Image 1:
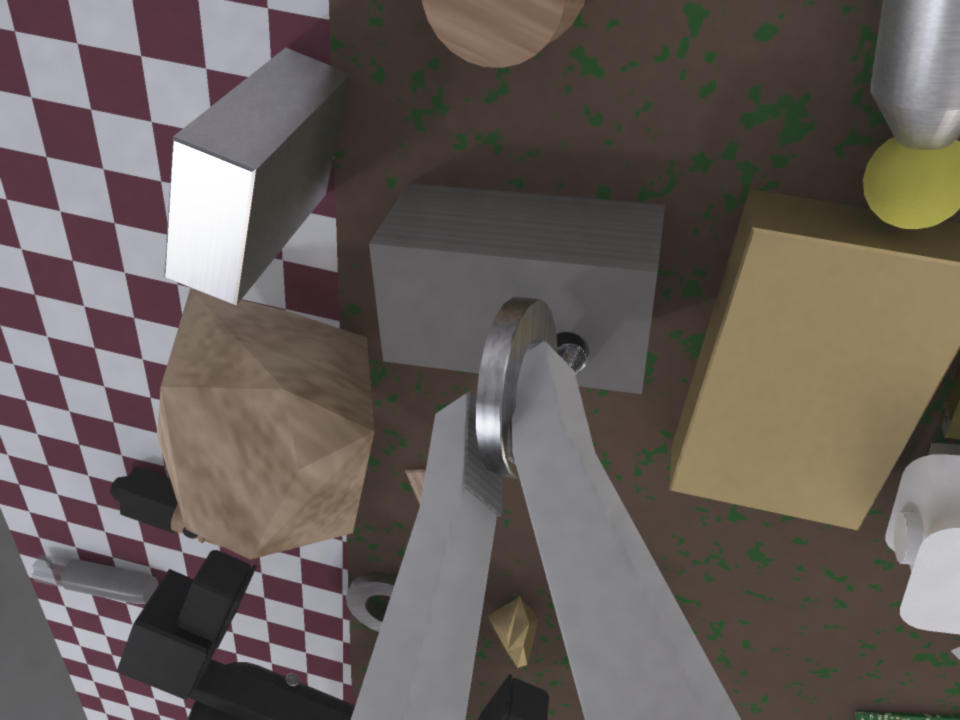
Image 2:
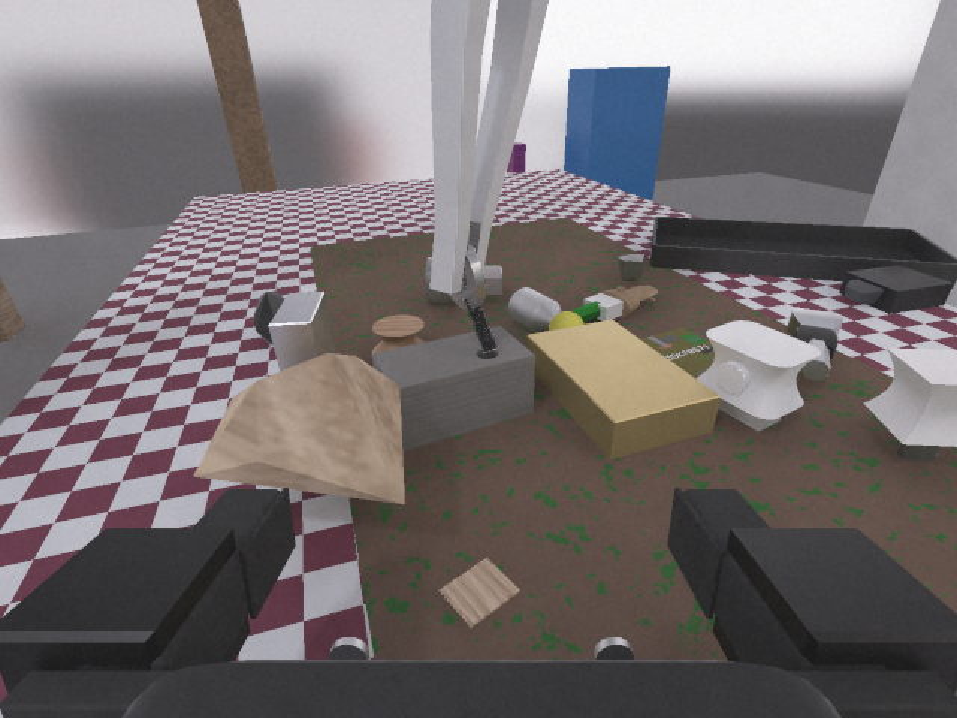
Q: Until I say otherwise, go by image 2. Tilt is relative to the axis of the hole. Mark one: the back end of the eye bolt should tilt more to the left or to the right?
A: right
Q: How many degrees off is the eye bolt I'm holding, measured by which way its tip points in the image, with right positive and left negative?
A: 20°
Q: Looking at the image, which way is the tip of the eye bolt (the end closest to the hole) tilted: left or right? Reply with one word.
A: right
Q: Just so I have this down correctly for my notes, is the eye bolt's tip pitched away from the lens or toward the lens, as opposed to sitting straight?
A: Toward
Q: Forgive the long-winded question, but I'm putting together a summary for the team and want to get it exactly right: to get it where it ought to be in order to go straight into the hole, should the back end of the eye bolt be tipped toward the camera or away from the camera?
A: Toward
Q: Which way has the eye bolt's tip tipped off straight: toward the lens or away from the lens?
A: Toward the lens, by 22°.
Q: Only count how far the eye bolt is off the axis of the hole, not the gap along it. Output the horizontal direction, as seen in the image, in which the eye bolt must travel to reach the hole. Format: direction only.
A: left
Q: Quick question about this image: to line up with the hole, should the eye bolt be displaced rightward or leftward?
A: It should be displaced leftward.
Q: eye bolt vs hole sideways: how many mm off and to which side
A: 1.7 mm, right
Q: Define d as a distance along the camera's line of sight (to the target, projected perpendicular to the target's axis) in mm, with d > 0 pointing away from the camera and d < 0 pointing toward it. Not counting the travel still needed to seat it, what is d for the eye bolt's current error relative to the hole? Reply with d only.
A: -0.8
